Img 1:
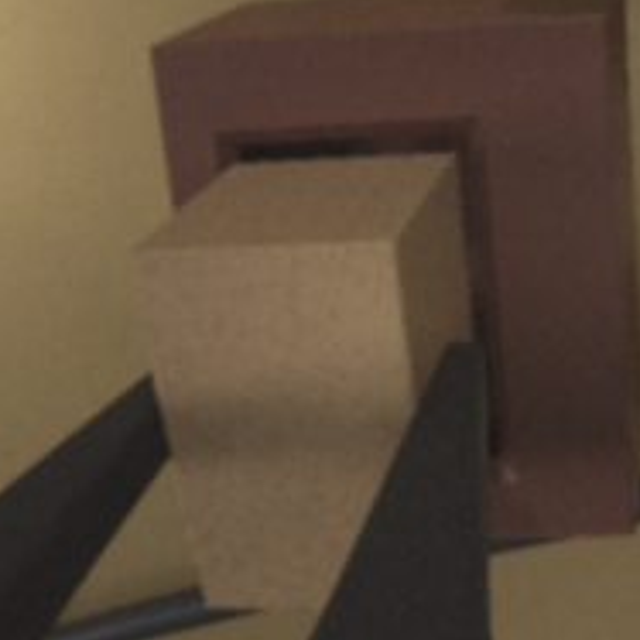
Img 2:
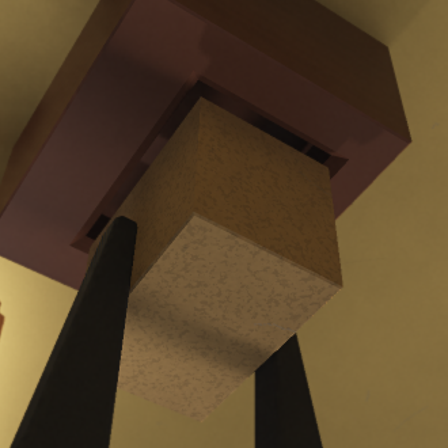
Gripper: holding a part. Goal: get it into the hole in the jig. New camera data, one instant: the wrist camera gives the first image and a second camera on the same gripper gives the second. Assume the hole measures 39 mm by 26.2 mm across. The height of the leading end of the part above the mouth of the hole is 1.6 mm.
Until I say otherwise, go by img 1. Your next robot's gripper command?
It's lined up and straight, so slide it straight in.
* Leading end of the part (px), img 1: (363, 321)
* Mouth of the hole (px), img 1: (366, 312)
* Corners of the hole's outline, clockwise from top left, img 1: (231, 148), (465, 135), (497, 465), (283, 466)
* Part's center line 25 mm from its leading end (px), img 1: (299, 425)
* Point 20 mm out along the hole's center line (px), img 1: (317, 389)
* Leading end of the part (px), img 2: (204, 208)
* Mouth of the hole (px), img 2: (202, 204)
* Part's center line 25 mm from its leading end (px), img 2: (198, 313)
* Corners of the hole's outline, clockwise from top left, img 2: (197, 86), (332, 162), (206, 300), (83, 243)
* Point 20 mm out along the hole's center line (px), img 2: (198, 285)
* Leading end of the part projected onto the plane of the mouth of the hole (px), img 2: (204, 202)
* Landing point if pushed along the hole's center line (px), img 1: (366, 316)
